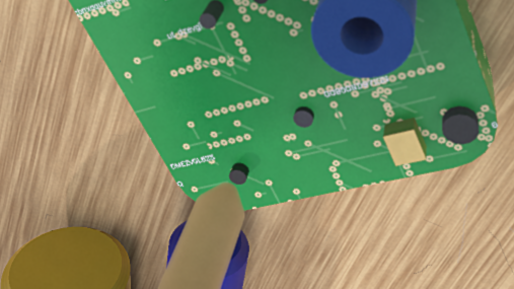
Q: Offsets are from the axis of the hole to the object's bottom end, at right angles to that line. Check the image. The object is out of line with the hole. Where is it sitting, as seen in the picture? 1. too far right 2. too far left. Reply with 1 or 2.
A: 2

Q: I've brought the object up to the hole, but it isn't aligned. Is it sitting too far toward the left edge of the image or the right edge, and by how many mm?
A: The left edge, 11.5 mm

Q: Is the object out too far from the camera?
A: Yes

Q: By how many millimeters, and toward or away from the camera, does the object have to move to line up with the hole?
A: 6.2 mm toward the camera.

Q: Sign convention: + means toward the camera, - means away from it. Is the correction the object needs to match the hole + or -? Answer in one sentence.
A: The correction is +.
